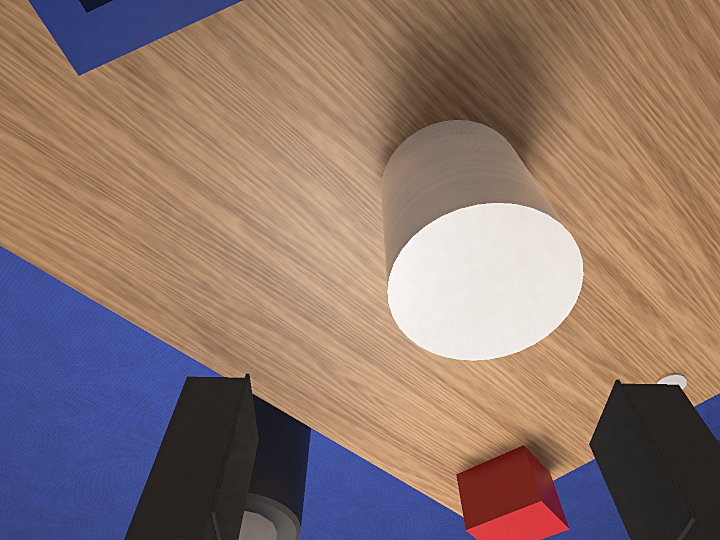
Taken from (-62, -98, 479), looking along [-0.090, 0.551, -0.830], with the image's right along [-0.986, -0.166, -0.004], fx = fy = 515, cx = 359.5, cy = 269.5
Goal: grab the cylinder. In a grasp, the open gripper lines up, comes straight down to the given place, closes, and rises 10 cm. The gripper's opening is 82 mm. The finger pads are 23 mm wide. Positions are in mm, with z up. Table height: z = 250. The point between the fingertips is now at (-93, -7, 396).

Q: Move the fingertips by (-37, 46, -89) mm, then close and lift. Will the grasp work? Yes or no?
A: No

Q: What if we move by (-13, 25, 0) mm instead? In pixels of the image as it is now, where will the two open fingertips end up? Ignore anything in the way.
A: (298, 476) and (607, 481)

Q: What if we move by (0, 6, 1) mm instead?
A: (252, 426) and (593, 431)
